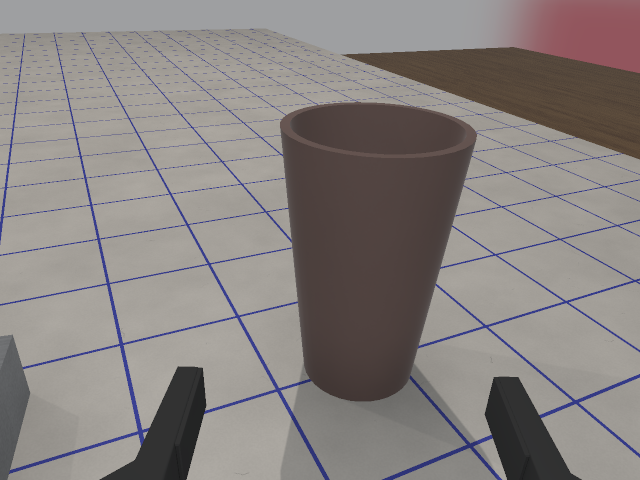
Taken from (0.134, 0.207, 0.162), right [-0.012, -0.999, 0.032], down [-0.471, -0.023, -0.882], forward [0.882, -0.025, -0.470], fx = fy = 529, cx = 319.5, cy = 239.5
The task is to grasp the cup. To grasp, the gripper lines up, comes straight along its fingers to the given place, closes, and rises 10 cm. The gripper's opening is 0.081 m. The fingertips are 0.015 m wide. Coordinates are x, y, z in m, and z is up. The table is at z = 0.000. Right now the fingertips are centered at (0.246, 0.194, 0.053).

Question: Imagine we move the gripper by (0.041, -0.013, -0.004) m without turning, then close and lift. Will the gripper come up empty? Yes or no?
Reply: Yes
